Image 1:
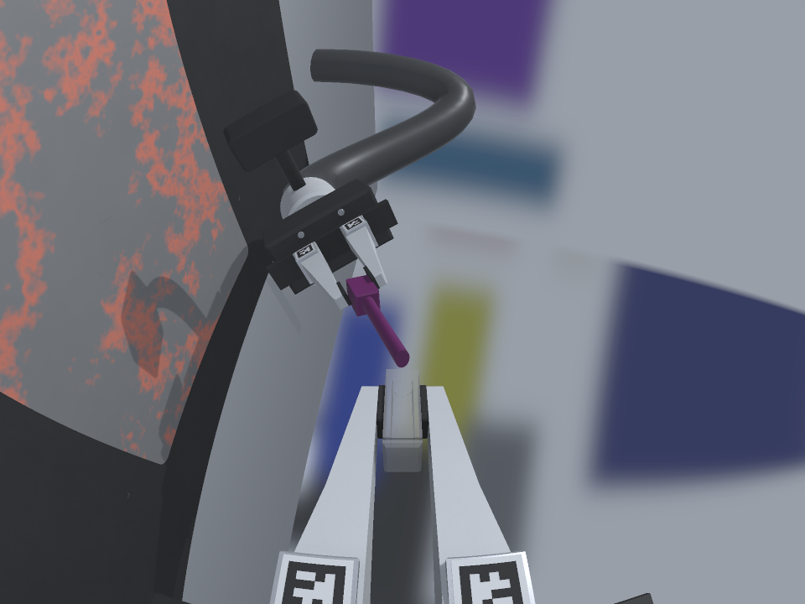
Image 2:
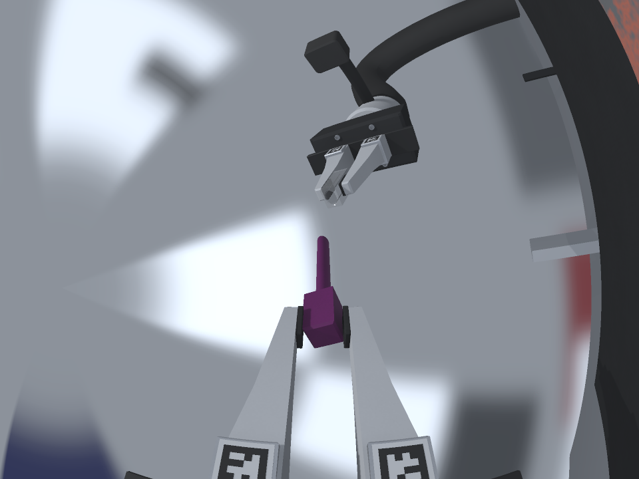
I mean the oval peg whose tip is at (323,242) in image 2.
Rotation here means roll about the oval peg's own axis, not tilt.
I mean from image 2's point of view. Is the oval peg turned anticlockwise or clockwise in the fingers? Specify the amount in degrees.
Anticlockwise, 20°
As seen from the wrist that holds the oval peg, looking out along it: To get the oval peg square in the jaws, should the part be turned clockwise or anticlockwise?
Clockwise
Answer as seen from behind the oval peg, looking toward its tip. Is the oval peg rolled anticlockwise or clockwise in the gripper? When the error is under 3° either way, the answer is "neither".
Anticlockwise
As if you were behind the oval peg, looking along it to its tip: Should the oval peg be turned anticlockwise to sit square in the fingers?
No
